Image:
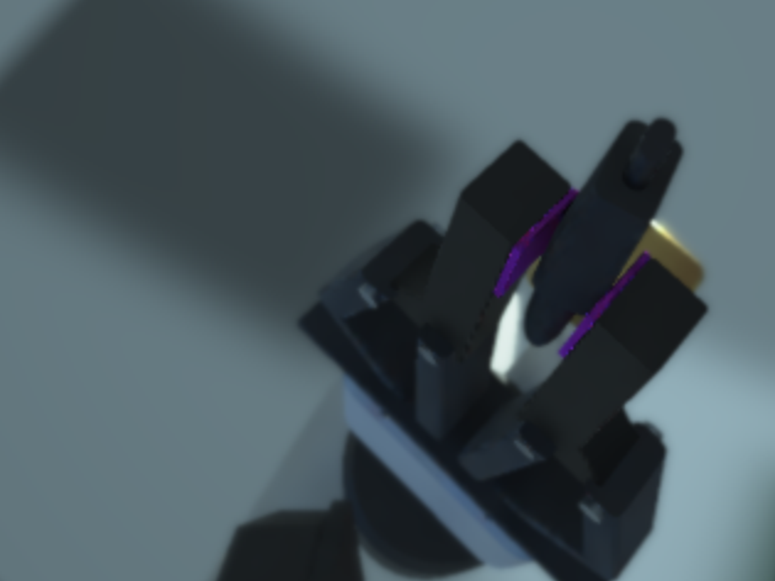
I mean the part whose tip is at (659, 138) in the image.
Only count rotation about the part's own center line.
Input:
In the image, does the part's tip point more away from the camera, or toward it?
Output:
toward

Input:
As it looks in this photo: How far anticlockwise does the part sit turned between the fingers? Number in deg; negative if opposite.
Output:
16

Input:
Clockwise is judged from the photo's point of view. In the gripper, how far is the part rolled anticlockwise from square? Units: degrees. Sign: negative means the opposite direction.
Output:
16
